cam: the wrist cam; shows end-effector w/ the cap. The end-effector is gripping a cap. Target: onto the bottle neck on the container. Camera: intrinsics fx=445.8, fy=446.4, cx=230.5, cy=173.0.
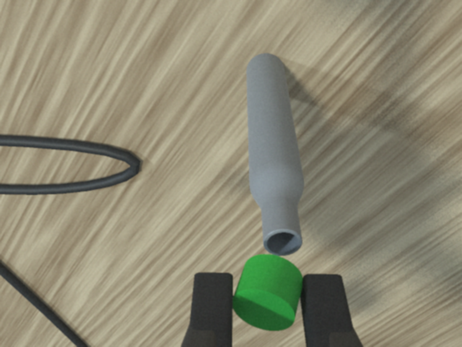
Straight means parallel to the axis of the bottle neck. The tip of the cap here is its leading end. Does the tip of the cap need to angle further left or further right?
Further left
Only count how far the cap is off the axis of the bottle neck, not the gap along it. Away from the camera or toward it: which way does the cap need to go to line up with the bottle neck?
toward
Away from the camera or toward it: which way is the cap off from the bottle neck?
away
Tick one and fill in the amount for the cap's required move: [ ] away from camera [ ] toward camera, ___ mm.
Toward camera, 3.8 mm
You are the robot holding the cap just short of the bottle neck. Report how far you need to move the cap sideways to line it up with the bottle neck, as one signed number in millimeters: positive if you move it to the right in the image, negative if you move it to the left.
+3.5 mm
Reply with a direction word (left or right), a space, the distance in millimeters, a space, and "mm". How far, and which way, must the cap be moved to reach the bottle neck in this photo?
right 3.5 mm
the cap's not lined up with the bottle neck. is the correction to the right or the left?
to the right
